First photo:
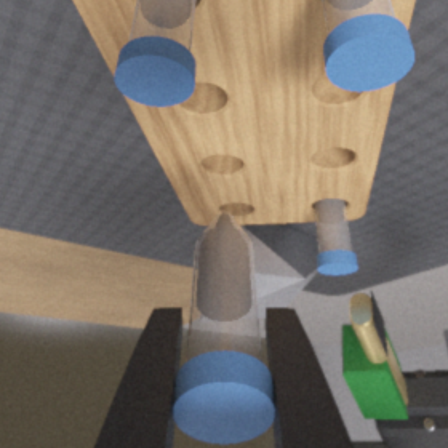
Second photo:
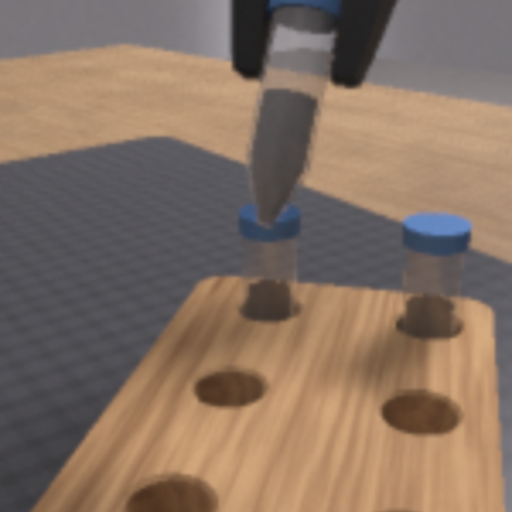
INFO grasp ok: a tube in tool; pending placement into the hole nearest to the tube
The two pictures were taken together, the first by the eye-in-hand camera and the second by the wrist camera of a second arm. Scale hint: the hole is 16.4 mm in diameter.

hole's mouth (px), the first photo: [201, 100]
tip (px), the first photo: [224, 215]
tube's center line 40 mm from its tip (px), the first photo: [224, 359]
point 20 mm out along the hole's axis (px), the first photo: [198, 155]
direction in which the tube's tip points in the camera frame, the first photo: [0.00, -0.44, 0.90]
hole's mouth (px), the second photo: [229, 385]
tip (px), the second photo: [265, 225]
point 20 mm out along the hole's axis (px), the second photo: [227, 307]
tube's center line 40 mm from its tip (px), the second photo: [301, 39]
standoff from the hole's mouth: 39 mm
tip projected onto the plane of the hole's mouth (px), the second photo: [265, 387]
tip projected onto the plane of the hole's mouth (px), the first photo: [226, 96]

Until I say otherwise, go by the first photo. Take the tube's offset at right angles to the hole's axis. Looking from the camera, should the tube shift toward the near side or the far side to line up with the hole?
Far side

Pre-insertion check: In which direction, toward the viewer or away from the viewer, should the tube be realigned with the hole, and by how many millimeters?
Away from the viewer, 3 mm

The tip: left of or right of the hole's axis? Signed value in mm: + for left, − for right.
-8

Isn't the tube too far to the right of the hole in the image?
Yes

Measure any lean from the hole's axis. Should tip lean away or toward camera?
toward

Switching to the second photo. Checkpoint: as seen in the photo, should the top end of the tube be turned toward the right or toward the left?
left

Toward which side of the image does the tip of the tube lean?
Left

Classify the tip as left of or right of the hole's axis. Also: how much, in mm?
right, 8 mm

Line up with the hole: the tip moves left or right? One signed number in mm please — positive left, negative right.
+8
